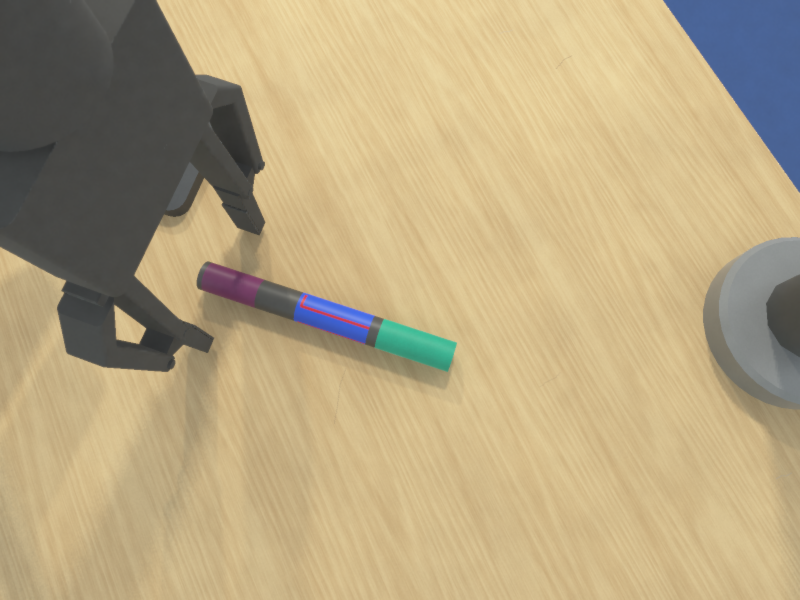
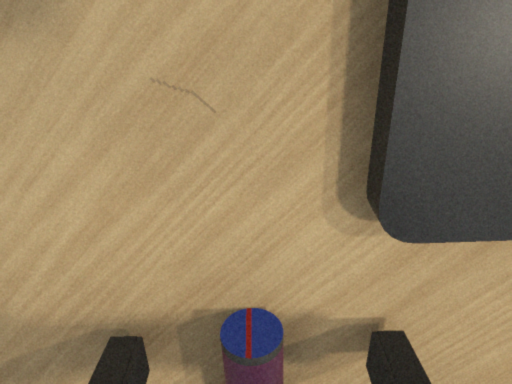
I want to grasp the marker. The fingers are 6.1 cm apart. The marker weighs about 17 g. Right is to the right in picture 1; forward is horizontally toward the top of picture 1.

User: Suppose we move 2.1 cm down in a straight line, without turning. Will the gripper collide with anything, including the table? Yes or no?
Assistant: Yes
